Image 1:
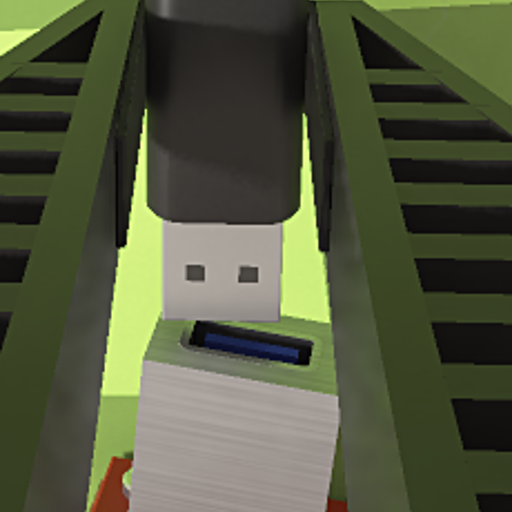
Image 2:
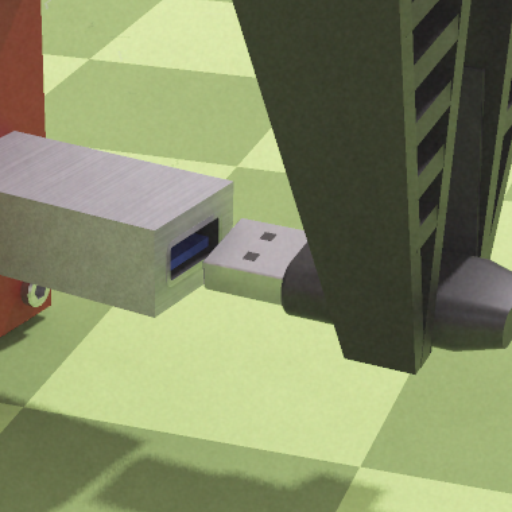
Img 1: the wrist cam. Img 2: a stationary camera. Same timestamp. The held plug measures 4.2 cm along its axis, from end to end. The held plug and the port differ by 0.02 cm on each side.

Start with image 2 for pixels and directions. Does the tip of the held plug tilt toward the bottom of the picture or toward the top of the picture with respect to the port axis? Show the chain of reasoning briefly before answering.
Tip at (222, 252)
30 mm back along its center line: (431, 296)
If it were straight, that would be at (423, 303)
The difference has a component of 8.9 px toward the top of the picture
At about 7.87 px/mm, that's 8.9 / 7.87 = 1.1 mm
Its tail end leans asin(1.1 / 30) = 2° that way, so its tip points toward the bottom of the picture
Final answer: down
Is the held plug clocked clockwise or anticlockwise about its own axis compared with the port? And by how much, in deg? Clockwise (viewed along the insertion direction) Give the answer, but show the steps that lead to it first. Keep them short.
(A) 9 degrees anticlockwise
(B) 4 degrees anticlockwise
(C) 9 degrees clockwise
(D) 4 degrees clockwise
Across its tip, its midline runs from (221, 238) to (223, 266)
Matched to the port, that would run from (222, 237) to (222, 268)
So it's rolled about 9° anticlockwise
Final answer: A
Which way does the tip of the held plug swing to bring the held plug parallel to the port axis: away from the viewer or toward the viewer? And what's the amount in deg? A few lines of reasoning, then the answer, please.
If it were straight, the held plug would be seen about 62° from end-on
It's seen about 66° from end-on
Its tail end leans 66 - 62 = 4° away from the viewer, so its tip points toward the viewer
Final answer: away, 4 degrees
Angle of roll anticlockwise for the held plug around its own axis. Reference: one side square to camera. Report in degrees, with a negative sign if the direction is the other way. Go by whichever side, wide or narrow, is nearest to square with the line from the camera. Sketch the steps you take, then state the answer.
Across its tip, its midline runs from (221, 238) to (223, 266)
Square to the camera, that would run from (225, 236) to (218, 269)
So it's rolled about 35° anticlockwise
Final answer: 35
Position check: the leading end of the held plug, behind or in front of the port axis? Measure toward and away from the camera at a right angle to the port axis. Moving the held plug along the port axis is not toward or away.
behind
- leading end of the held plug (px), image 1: (221, 310)
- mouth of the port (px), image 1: (251, 343)
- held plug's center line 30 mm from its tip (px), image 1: (226, 38)
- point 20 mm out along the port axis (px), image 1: (273, 168)
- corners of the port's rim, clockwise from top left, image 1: (196, 319), (314, 341), (308, 367), (187, 345)
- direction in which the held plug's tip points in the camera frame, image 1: [-0.01, 0.93, 0.37]
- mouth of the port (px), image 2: (194, 248)
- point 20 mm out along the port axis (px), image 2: (326, 282)
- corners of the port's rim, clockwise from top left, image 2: (170, 247), (218, 216), (218, 249), (170, 281)
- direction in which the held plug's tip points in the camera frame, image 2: [-0.87, -0.25, 0.42]
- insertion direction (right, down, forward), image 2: [-0.83, -0.28, 0.48]
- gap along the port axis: 2.2 mm
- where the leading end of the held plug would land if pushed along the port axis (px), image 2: (208, 249)
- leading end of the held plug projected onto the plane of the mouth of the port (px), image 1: (219, 329)
